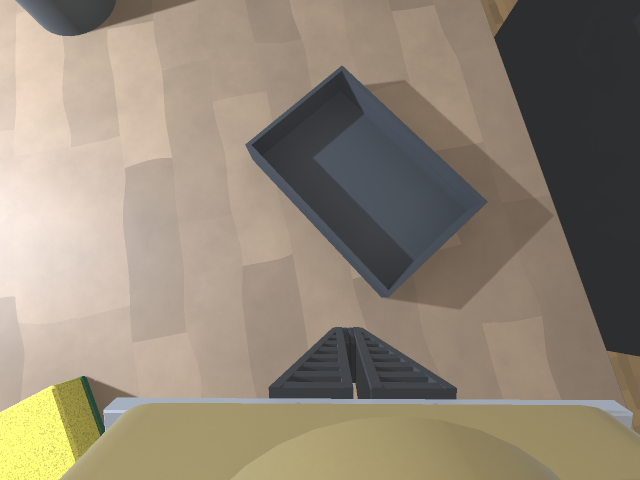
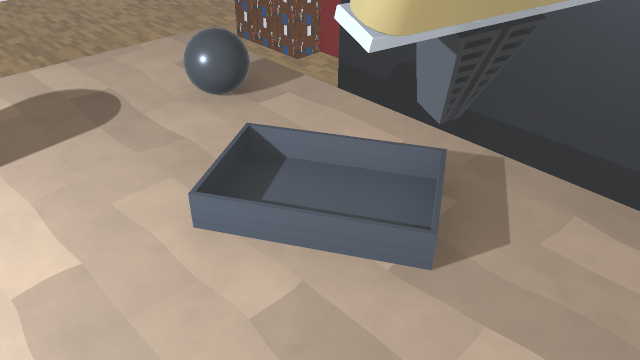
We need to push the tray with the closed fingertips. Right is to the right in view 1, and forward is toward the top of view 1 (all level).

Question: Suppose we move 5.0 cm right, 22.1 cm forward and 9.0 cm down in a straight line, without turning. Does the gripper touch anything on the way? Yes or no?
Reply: No
